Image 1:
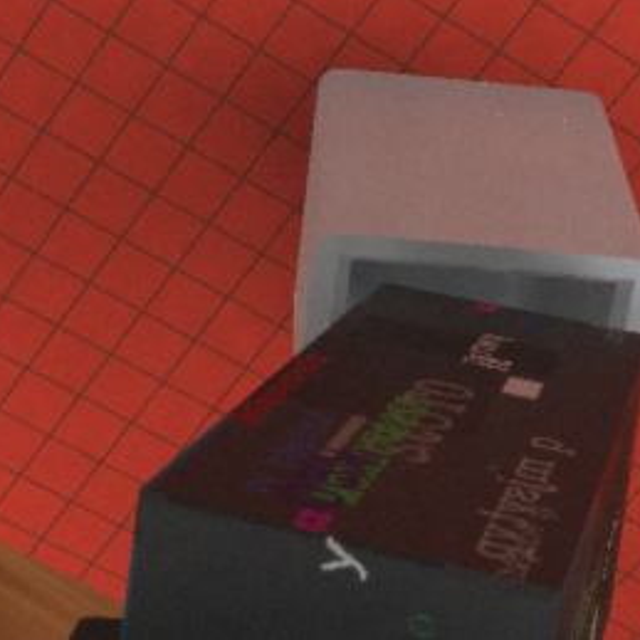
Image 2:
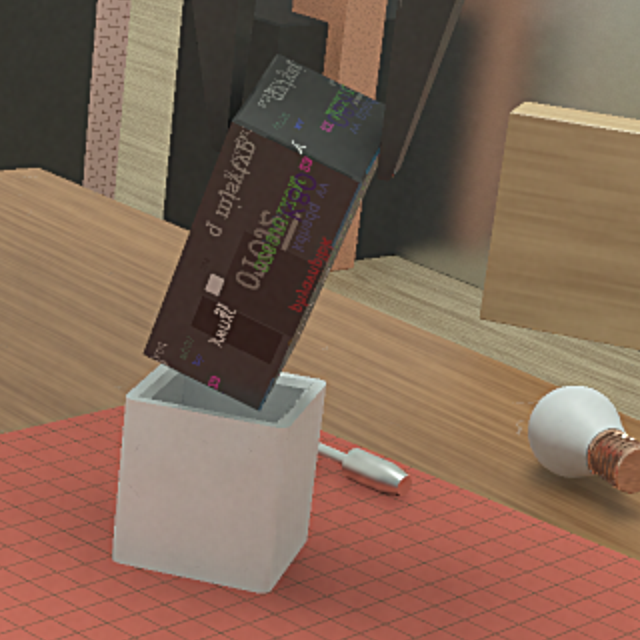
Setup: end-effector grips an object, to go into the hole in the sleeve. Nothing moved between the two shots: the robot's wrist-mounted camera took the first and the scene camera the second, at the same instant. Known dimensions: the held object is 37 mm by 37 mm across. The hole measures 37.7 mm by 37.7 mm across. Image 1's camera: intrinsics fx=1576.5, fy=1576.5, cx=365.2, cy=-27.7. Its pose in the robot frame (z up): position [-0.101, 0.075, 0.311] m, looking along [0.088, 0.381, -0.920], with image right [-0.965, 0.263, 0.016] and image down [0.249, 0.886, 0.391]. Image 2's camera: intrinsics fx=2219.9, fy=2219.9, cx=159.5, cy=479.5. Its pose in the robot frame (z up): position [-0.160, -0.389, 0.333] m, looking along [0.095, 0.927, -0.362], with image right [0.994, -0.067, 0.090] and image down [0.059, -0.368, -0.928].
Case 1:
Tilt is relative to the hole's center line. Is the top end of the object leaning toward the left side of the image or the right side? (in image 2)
Right side

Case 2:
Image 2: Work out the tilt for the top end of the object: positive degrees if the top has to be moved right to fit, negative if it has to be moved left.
-13°

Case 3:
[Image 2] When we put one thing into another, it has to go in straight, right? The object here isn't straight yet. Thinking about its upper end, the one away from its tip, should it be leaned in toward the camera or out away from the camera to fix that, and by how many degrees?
Out away from the camera, 24 degrees.

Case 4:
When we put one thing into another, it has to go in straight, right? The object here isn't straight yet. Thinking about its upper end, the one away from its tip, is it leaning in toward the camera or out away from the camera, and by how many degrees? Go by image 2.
In toward the camera, 24 degrees.

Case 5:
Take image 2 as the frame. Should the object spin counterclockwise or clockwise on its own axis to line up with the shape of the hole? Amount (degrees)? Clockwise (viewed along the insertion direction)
1° clockwise

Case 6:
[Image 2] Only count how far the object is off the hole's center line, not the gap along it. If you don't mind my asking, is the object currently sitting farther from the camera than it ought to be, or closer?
closer

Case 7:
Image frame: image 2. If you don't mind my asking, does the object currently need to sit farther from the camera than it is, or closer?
farther

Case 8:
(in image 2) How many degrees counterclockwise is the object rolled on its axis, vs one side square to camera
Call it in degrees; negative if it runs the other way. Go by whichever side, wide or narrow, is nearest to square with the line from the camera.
-5
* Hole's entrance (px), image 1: (467, 388)
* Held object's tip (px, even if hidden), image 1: (496, 438)
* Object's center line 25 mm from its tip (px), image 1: (459, 502)
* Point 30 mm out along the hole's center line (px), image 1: (485, 538)
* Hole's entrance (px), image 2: (228, 389)
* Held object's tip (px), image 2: (221, 348)
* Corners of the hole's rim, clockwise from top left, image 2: (146, 396), (185, 360), (306, 382), (273, 420)
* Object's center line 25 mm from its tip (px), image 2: (248, 285)
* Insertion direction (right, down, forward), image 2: [-0.09, 0.93, 0.36]
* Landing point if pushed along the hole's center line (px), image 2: (217, 389)
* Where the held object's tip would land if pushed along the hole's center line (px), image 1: (488, 381)
